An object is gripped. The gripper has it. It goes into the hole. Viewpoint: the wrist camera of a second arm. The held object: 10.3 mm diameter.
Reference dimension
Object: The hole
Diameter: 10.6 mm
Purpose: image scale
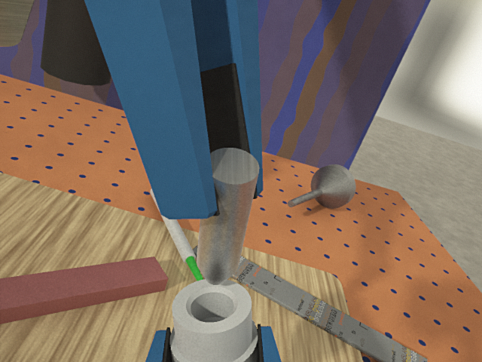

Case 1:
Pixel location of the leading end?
(215, 275)
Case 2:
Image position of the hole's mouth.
(211, 303)
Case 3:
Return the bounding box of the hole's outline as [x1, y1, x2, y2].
[190, 289, 233, 319]
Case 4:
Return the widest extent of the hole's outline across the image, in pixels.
44 px
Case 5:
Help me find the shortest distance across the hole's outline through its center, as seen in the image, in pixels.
30 px
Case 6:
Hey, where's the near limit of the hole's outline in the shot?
(212, 319)
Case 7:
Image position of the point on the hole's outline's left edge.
(190, 305)
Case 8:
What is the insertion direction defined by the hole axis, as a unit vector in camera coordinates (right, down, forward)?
[0.02, 0.91, 0.42]
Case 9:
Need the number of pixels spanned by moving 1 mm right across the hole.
4.1
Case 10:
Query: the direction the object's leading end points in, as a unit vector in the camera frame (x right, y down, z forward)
[-0.13, 0.71, 0.69]
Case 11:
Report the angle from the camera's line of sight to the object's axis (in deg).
33 degrees
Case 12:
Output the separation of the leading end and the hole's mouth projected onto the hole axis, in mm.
4.2 mm
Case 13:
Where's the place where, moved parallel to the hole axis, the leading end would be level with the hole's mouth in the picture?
(216, 288)
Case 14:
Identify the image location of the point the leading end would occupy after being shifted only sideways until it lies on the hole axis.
(211, 289)
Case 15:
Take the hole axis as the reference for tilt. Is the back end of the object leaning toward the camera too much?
Yes
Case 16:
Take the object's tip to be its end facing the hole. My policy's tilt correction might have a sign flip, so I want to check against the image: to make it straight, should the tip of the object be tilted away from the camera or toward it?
The tip should be tilted toward the camera.
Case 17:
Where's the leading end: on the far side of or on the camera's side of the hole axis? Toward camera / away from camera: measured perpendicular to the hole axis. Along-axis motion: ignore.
far side
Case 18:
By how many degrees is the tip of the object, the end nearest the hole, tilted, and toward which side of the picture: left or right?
7° to the left
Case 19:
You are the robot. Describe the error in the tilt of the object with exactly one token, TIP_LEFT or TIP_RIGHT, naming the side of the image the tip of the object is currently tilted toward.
TIP_LEFT
